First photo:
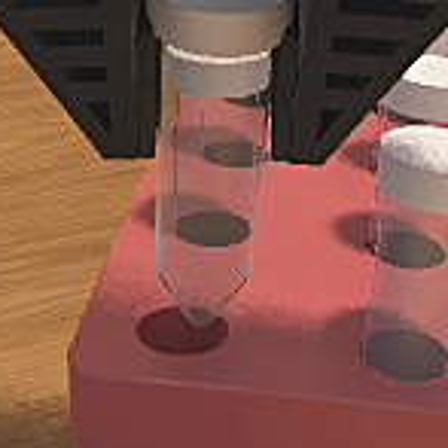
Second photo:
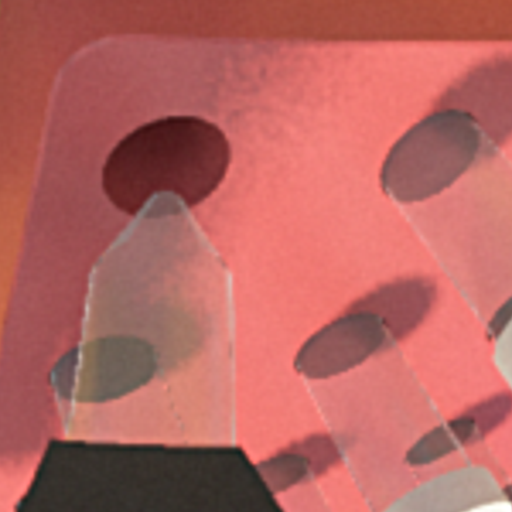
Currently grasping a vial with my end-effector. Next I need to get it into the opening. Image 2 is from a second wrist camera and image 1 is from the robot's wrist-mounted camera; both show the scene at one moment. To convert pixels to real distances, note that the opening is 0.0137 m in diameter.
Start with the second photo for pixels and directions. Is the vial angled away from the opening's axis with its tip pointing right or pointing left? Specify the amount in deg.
right, 17 degrees
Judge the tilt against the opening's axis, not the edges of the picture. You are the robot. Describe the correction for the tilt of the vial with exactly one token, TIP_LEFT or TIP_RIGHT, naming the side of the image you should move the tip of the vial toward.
TIP_LEFT
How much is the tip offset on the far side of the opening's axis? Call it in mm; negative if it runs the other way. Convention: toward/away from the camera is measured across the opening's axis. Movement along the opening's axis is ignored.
2.1
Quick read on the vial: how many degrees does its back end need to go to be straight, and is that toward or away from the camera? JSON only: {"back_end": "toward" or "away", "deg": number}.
{"back_end": "away", "deg": 6}
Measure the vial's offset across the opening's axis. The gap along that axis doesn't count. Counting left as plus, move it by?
-1.5 mm
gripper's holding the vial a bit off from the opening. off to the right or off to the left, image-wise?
to the left
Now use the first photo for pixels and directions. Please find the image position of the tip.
(200, 318)
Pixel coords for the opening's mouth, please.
(182, 329)
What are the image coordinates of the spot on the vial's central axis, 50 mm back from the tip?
(217, 44)
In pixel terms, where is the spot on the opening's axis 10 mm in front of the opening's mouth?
(183, 272)
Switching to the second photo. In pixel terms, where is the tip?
(165, 202)
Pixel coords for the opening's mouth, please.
(167, 168)
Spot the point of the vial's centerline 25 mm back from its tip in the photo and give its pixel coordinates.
(153, 400)
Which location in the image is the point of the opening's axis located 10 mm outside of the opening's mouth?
(196, 234)
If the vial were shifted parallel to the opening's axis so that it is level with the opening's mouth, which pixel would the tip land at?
(159, 188)
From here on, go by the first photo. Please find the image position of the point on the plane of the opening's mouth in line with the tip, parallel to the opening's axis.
(199, 332)
